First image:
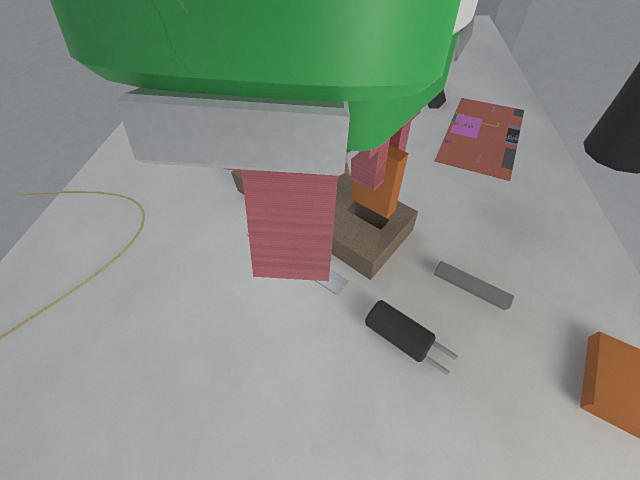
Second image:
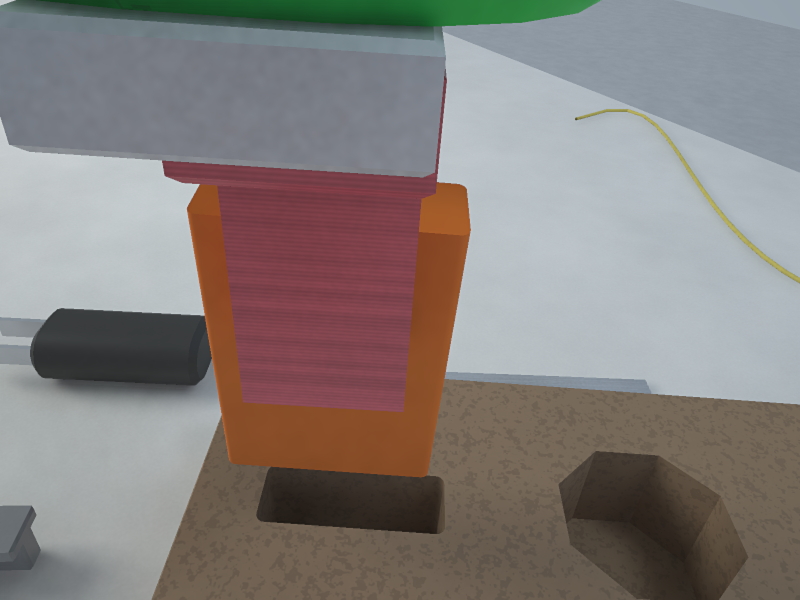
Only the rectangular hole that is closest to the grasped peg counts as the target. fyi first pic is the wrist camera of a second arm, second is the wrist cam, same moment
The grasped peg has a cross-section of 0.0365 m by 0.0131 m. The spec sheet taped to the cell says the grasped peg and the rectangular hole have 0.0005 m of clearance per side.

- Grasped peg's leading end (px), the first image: [373, 204]
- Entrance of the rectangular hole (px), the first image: [367, 214]
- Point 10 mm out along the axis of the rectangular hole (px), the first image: [368, 207]
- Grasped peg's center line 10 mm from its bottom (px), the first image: [374, 195]
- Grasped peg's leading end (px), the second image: [332, 441]
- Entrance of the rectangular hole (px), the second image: [353, 497]
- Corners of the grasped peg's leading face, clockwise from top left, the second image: [243, 407], [428, 420], [428, 477], [227, 463]
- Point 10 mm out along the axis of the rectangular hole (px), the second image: [354, 465]
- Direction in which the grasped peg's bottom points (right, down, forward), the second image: [-0.07, 0.76, 0.64]
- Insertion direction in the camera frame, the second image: [-0.06, 0.81, 0.58]
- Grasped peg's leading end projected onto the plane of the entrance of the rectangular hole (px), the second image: [332, 496]
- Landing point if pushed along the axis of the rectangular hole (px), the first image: [371, 217]
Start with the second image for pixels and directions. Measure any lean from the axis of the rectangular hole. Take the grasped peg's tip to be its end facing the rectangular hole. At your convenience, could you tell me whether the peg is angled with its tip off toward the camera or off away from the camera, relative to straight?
Away
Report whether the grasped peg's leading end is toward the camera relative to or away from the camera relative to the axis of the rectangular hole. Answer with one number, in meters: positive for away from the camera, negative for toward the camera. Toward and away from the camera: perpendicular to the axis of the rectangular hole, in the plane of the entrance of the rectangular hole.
0.000
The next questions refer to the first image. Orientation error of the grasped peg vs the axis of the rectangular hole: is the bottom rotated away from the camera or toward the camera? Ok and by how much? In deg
Toward, 5°
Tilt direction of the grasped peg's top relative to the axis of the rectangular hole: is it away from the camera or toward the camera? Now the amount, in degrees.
Away, 5°
